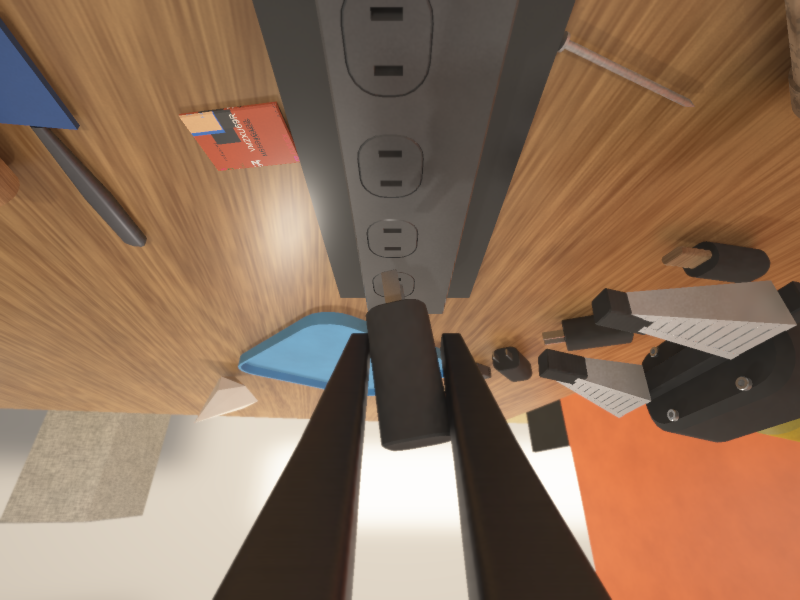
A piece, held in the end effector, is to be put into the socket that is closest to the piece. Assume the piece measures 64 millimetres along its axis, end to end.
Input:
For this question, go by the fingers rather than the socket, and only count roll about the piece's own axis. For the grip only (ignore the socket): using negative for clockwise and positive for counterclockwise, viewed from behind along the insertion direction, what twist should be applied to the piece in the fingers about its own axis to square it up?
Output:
-11°
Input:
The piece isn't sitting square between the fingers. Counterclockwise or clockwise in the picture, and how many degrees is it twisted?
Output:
Counterclockwise, 11°
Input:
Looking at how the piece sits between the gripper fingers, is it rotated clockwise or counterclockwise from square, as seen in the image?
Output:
Counterclockwise
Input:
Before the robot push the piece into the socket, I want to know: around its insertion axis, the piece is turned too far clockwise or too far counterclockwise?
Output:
Too far counterclockwise
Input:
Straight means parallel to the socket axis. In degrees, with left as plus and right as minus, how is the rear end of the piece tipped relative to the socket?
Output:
-9°
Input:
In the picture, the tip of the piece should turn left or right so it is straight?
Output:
right
